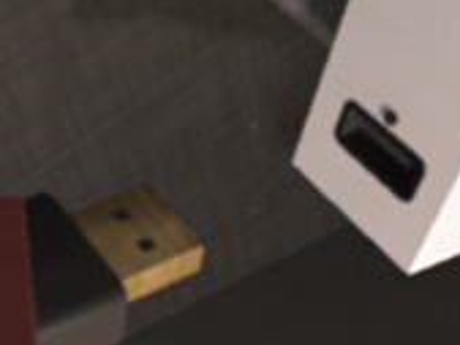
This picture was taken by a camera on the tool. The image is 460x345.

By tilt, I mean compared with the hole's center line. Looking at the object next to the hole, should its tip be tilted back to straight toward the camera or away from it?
Its tip should be tilted back away from the camera.
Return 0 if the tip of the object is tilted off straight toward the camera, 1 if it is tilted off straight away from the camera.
0
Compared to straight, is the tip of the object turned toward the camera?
Yes
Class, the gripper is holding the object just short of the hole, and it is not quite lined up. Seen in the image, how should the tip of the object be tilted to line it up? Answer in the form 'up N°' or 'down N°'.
down 2.9°
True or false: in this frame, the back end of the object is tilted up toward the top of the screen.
False
